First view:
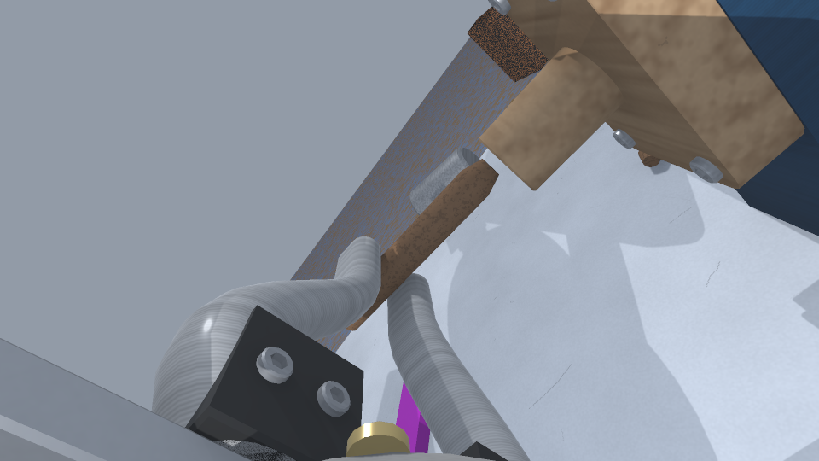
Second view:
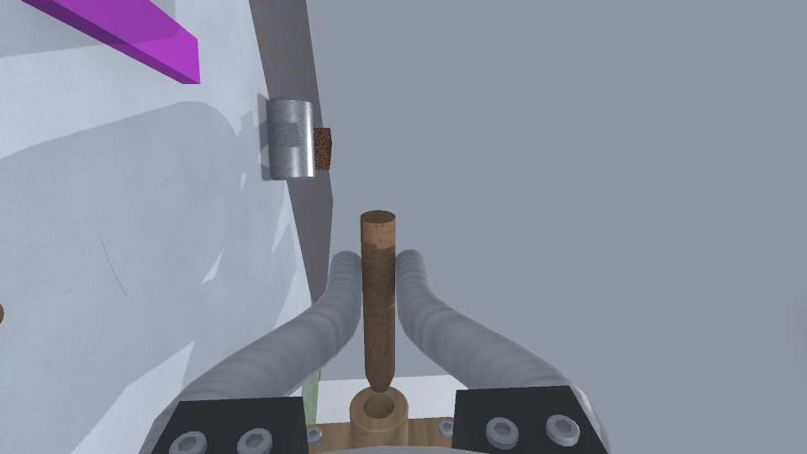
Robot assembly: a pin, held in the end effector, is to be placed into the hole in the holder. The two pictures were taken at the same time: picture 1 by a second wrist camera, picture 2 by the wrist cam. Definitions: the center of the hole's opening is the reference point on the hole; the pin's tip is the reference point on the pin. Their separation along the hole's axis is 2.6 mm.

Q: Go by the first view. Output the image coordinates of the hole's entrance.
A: (506, 165)
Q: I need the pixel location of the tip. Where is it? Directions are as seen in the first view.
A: (490, 166)
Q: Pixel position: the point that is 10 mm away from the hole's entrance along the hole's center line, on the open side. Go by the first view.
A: (474, 198)
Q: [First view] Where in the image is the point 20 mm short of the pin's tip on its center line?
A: (432, 227)
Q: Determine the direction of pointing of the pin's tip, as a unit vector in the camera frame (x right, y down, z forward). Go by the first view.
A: [0.66, -0.70, -0.26]
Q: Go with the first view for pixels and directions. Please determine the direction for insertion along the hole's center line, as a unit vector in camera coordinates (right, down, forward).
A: [0.66, -0.71, -0.26]
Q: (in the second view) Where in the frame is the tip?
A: (380, 385)
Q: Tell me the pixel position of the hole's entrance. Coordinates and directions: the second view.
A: (378, 406)
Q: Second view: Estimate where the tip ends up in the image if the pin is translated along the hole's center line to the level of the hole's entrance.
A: (380, 392)
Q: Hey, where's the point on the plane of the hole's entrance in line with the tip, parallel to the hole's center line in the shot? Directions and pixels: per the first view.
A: (498, 158)
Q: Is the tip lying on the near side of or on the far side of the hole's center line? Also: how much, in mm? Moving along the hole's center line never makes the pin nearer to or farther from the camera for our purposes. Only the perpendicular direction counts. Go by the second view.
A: 5.1 mm to the far side
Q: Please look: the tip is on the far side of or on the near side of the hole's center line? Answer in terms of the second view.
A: far side
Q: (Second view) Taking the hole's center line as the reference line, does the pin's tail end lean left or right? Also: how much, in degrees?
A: 0 degrees
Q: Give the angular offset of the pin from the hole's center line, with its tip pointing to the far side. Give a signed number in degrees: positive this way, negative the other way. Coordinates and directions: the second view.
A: 0
